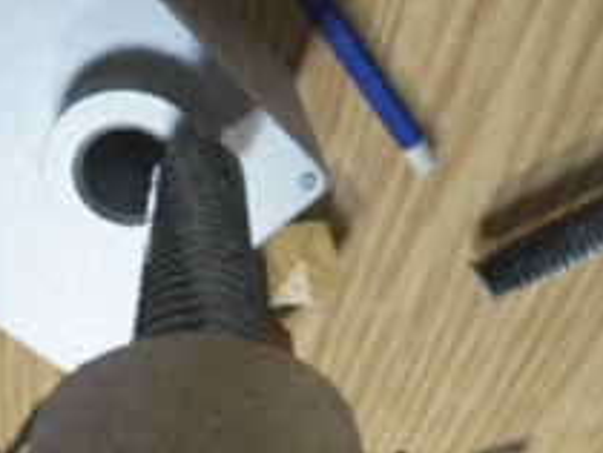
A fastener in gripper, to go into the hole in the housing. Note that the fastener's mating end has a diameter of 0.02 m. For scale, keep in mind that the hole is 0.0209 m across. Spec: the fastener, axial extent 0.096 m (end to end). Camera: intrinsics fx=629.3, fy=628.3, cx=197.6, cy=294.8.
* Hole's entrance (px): (128, 177)
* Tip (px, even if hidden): (200, 178)
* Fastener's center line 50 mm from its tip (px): (197, 320)
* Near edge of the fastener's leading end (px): (206, 139)
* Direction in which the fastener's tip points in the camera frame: [0.01, -0.58, 0.82]
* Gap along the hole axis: 0 mm
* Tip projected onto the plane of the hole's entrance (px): (200, 178)
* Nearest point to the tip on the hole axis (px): (128, 177)
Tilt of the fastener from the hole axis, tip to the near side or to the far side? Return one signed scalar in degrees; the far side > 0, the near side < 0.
0
